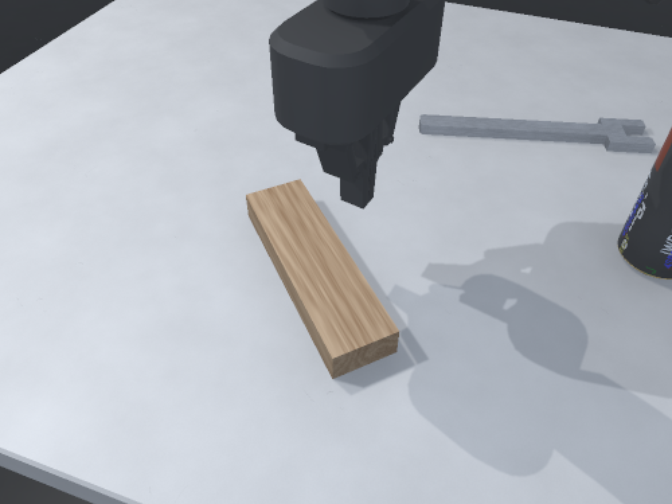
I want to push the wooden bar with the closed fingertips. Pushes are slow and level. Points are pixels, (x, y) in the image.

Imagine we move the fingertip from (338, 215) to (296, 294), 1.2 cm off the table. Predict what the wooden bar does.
It slides, and turns counterclockwise by about 30° (seen from above).
